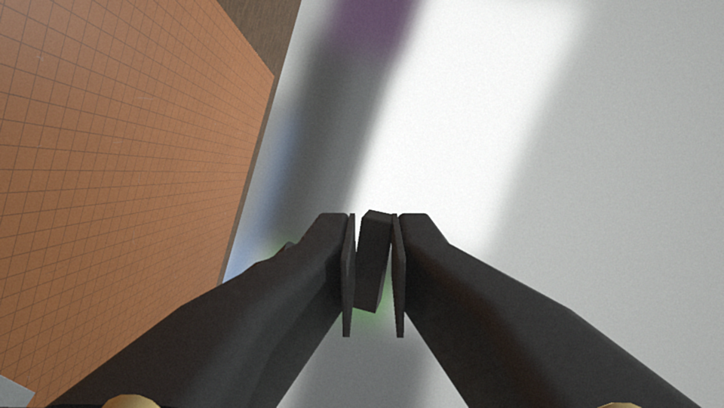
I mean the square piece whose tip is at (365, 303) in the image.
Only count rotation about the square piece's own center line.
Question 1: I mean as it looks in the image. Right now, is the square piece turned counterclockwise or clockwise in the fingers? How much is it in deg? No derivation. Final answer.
13° clockwise
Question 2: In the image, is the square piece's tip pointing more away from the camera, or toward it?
away
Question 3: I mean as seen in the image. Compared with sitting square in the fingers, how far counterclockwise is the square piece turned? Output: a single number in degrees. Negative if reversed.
-13
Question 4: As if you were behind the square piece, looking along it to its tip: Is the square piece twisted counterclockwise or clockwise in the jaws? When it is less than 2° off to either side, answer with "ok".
clockwise
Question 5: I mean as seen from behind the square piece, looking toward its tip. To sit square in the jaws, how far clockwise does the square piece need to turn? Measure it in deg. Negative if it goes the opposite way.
-13
